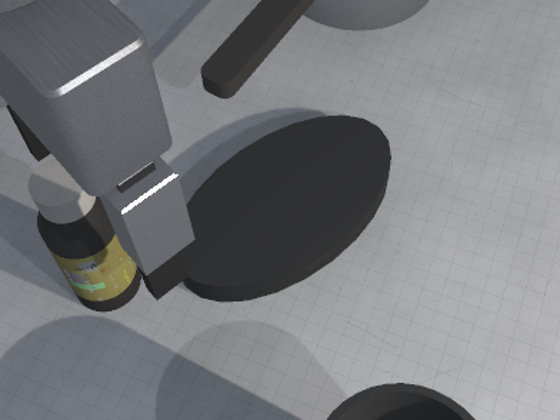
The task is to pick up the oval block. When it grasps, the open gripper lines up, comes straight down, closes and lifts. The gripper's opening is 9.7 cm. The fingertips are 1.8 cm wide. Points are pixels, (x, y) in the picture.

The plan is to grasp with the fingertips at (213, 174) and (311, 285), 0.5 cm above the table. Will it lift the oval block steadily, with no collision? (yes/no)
yes
